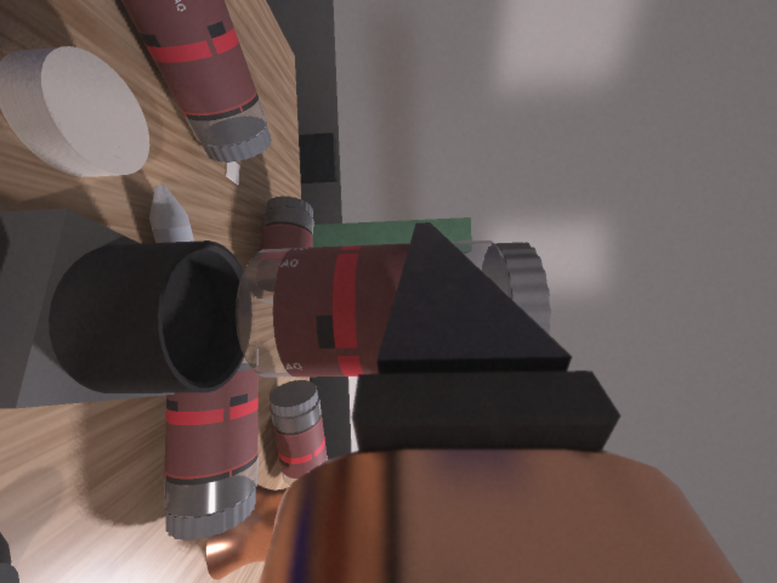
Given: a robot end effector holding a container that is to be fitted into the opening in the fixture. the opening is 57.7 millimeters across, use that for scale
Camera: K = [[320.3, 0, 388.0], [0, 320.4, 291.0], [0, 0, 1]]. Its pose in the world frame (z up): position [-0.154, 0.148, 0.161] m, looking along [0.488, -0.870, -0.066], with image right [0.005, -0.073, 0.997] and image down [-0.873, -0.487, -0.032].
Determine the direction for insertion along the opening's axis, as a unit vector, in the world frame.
[0.00, 0.00, -1.00]
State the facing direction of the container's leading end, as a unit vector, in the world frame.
[0.00, 0.00, -1.00]
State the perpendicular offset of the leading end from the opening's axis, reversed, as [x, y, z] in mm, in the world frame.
[0.0, -1.1, 0.0]
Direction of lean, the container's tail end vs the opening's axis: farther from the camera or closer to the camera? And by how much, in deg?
0 degrees
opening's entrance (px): (215, 315)
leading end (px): (267, 312)
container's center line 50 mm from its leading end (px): (382, 309)
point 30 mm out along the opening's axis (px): (282, 313)
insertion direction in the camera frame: [-1.00, 0.03, 0.07]
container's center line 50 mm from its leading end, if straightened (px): (382, 309)
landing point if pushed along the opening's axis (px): (214, 314)
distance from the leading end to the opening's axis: 1.1 mm
